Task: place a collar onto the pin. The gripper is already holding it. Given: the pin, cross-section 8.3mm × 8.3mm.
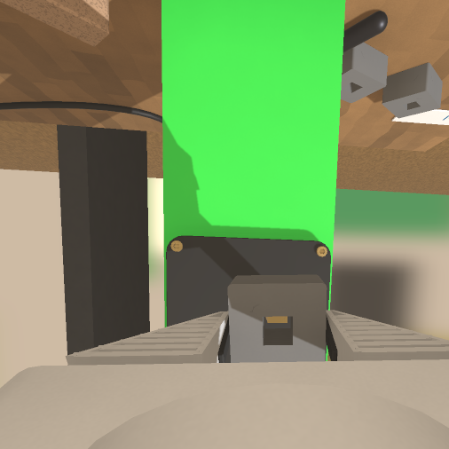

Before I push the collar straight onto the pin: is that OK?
Not yet. Swing the collar's rear end 6 degrees right and 6 degrees up in the image, pivoting on its leading end. Twist it 3 degrees clockwise, as seen from its rear end. Then guide it straight on.
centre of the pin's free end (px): x=277, y=313
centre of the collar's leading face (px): x=277, y=316
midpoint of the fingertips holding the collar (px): x=277, y=316
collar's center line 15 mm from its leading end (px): x=277, y=327
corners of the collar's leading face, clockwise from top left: x=234, y=275, x=319, y=274, x=318, y=354, x=237, y=355
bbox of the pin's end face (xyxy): [267, 303, 288, 322]
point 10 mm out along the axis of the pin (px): x=280, y=317
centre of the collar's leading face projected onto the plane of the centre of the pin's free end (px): x=276, y=313
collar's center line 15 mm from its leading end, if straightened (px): x=281, y=323
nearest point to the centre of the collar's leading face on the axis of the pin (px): x=279, y=315
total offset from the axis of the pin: 0.7 mm
